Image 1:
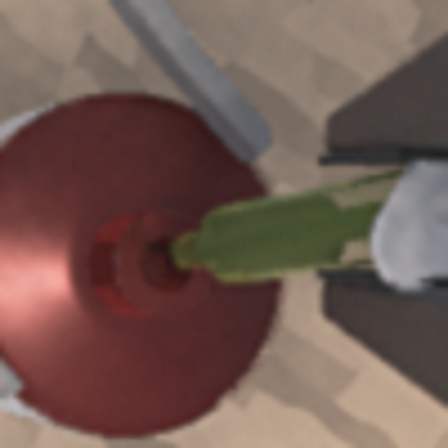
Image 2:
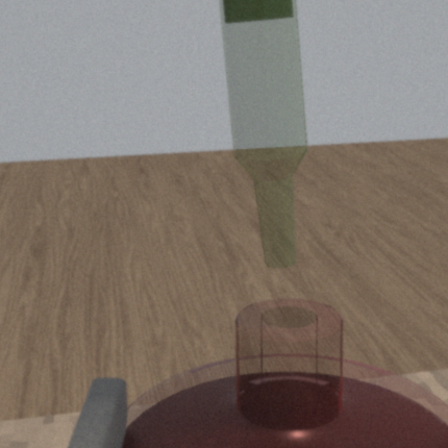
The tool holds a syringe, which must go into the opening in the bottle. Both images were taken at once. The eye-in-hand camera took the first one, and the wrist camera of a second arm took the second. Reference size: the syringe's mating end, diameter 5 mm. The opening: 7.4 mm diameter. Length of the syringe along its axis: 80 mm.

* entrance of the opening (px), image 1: (166, 264)
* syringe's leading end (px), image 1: (186, 251)
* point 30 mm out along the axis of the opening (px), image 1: (250, 263)
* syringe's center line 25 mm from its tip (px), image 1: (271, 237)
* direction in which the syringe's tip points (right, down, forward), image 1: [-0.41, 0.12, 0.90]
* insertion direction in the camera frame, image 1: [-0.36, 0.07, 0.93]
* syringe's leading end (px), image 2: (280, 263)
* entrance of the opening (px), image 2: (289, 316)
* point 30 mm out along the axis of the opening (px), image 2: (288, 87)
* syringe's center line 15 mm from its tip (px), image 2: (270, 147)
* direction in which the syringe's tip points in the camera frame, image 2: [0.09, 0.97, 0.21]
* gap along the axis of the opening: 7.7 mm
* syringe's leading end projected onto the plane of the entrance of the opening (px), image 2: (280, 320)
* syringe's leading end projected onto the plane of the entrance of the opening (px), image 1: (167, 252)
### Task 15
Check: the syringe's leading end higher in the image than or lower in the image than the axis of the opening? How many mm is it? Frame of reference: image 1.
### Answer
1.6 mm higher
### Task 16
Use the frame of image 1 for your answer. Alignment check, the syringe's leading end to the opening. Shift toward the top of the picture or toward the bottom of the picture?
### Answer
down
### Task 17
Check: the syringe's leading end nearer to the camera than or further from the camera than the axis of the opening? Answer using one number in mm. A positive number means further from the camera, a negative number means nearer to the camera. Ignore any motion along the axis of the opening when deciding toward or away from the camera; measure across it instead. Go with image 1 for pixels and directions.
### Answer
0.1
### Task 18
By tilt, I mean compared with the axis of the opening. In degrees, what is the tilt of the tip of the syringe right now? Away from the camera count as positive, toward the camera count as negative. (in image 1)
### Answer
-3°
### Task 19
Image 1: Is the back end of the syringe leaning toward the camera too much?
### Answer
No
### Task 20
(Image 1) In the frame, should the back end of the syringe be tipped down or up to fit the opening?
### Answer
down
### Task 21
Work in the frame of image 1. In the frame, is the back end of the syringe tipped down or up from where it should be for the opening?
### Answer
up
